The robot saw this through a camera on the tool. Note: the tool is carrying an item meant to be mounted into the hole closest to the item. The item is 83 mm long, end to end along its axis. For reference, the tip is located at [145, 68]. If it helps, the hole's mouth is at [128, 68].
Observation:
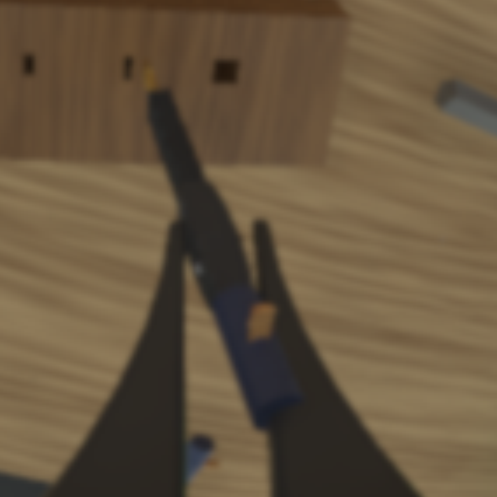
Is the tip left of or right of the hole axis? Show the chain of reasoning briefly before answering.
Tip at [145, 68], hole at [128, 68]
Gap along the axis ≈ 0.5 mm
Pushed straight in, it lands at [145, 67]
Its miss has a component of 17.0 px right
Scale that way ≈ 4.87 px/mm
Offset = 17.0 / 4.87 = 3.5 mm
Answer: right
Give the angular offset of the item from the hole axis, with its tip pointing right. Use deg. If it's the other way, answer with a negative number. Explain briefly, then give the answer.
Tip at [145, 68]
50 mm back along its center line: [210, 241]
If it were straight, that would be at [168, 210]
The difference has a component of 38.0 px right
At about 6.54 px/mm, that's 38.0 / 6.54 = 5.8 mm
Its tail end leans asin(5.8 / 50) = 7° that way, so its tip points left
Answer: -7
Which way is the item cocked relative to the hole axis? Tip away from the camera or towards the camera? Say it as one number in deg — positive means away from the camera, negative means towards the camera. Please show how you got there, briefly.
If it were straight, the item would be seen about 26° from end-on
It's seen about 35° from end-on
Its tail end leans 35 - 26 = 9° away from the camera, so its tip points towards the camera
Answer: -9
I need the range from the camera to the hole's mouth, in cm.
16.4 cm
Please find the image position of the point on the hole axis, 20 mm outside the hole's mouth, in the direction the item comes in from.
[133, 115]
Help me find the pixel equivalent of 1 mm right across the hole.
4.9
